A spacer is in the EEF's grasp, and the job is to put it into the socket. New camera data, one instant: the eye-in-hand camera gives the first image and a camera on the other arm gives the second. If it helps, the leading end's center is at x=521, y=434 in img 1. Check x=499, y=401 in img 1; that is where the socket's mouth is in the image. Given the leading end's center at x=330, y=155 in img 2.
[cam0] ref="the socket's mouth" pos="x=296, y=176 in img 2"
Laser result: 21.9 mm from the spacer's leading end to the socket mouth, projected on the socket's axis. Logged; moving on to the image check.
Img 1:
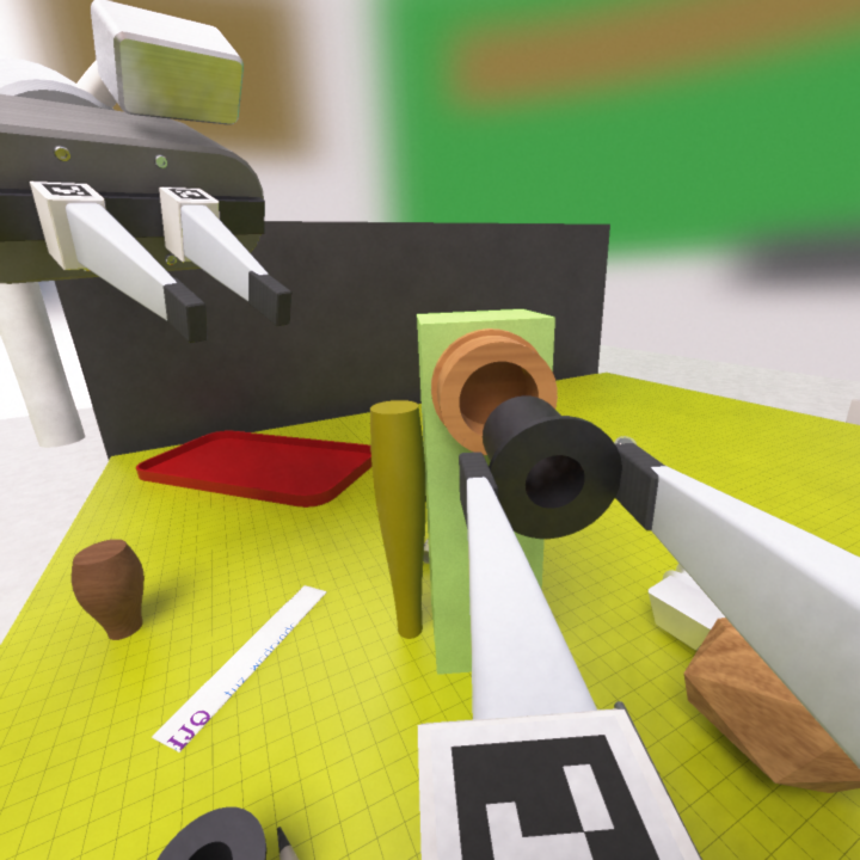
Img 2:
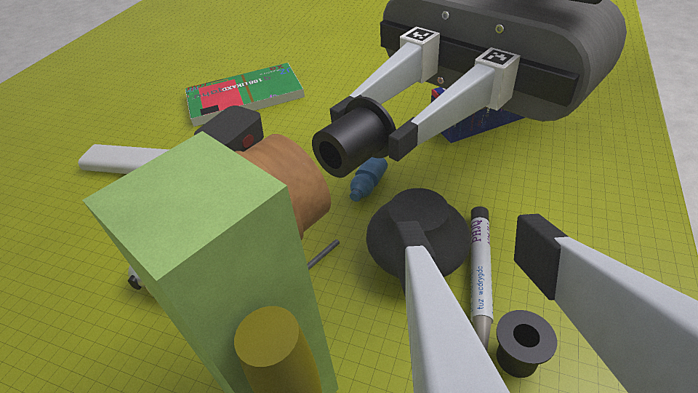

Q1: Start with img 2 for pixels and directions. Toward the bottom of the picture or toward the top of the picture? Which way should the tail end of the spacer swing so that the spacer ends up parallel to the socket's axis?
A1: up

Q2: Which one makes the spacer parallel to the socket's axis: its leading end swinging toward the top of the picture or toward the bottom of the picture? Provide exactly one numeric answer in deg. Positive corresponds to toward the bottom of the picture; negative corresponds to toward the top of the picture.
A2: 2

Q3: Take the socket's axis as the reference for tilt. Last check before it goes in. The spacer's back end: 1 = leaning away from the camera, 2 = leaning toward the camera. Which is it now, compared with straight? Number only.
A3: 1

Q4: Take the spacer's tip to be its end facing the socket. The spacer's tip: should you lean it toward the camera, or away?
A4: away

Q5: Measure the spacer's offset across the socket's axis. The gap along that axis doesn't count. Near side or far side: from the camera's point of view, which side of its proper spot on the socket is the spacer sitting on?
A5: Far side

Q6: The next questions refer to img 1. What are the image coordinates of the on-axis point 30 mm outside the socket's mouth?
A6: x=521, y=430

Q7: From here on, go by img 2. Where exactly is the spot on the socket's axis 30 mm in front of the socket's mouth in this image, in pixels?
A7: x=345, y=140

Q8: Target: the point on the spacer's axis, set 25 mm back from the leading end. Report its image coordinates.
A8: x=365, y=131

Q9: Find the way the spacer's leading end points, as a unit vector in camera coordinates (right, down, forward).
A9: [-0.67, 0.52, -0.53]

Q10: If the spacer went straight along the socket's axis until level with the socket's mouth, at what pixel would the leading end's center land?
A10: x=294, y=181

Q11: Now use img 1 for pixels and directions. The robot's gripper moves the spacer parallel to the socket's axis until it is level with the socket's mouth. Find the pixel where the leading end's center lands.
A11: x=505, y=412
